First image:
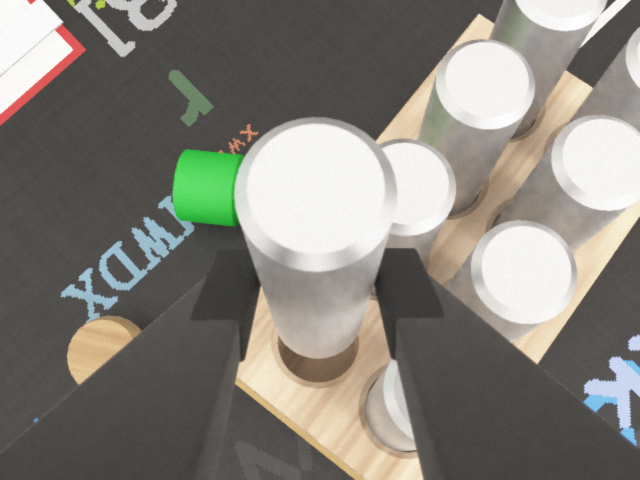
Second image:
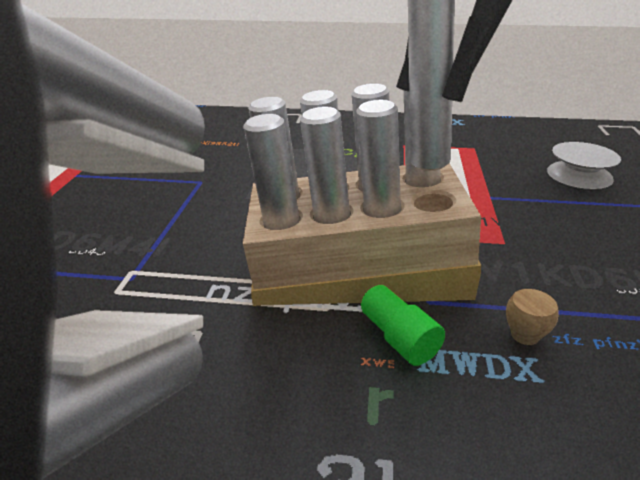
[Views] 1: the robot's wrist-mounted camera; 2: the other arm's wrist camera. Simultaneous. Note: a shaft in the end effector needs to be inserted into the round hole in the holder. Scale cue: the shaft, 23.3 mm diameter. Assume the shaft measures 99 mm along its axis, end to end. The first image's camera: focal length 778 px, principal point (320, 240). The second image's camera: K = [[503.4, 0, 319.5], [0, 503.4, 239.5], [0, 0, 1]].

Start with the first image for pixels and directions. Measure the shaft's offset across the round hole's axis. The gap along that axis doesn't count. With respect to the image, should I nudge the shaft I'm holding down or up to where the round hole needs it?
down

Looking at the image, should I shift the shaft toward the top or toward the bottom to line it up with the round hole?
Shift it toward the bottom of the image.
